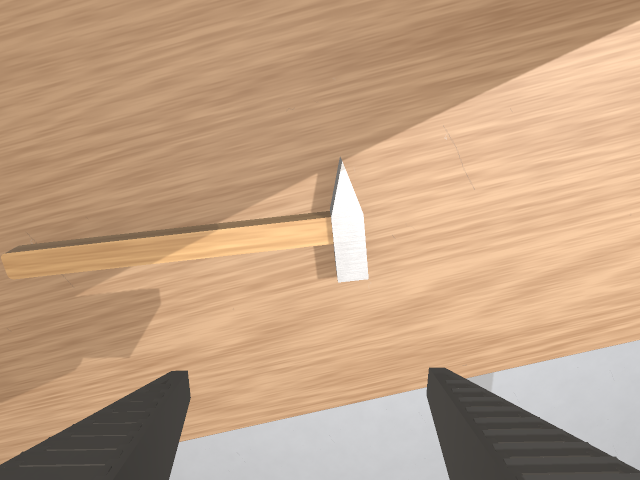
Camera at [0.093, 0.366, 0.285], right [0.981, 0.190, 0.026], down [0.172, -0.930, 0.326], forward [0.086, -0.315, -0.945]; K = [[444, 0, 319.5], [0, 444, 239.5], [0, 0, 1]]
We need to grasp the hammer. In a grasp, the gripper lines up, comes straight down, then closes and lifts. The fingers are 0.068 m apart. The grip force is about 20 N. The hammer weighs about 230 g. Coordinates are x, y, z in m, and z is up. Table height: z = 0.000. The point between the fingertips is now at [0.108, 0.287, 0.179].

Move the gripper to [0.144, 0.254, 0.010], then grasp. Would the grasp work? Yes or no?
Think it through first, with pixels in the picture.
Open fingertips: [301, 275] and [401, 274]
Their height above the table: 0.010 m
Way in: clear.
The fingers overlap it by 0.010 m from their tips.
Width at the pads: 0.020 m
Once gripped, the pads press on it head-on.
Weight: about 230 g
Center of mass: [320, 232], 0.036 m horizontally from the middle of where it's gripped
The pads can hold that.
Answer: Yes
